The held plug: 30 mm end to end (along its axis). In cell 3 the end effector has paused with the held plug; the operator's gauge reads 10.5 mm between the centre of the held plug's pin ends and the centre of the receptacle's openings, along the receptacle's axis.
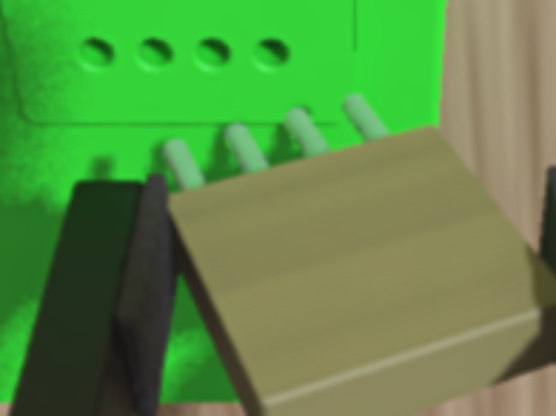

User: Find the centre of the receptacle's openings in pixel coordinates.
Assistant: [183, 55]
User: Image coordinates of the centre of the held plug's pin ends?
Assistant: [265, 126]
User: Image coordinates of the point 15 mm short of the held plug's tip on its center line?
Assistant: [336, 240]
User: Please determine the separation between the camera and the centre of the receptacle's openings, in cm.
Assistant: 10.5 cm
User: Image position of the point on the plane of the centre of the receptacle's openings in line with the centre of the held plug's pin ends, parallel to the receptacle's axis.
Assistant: [271, 56]
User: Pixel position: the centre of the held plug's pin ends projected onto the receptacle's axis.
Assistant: [170, 124]
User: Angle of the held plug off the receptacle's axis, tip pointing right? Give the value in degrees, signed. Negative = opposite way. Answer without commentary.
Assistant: -22
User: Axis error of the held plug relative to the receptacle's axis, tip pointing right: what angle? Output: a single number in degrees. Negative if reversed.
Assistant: -22
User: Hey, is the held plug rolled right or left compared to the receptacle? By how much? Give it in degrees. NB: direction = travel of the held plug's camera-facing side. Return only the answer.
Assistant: 1° left
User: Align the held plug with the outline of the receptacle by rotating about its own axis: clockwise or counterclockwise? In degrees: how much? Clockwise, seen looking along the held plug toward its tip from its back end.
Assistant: 1° clockwise
